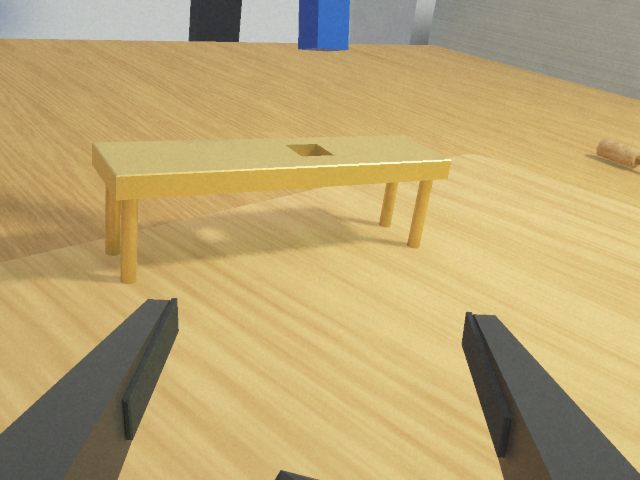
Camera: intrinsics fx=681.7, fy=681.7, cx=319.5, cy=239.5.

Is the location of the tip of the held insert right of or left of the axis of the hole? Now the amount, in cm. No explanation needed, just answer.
0.0 cm
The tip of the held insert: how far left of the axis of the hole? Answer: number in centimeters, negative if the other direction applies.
0.0
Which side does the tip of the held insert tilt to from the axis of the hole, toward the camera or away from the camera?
Toward
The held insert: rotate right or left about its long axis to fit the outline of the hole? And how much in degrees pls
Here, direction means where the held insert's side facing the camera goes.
Left, 3 deg
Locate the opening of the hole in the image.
[309, 150]
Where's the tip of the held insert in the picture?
[322, 49]
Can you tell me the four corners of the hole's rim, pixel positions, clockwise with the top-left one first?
[285, 144], [316, 143], [334, 155], [301, 156]
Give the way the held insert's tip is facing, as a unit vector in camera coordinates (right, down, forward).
[-0.03, 0.98, 0.20]
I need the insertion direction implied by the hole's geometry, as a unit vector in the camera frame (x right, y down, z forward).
[-0.13, 0.91, 0.41]
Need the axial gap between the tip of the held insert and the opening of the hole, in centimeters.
3.5 cm
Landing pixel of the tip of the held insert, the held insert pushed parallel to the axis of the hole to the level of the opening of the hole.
[310, 150]
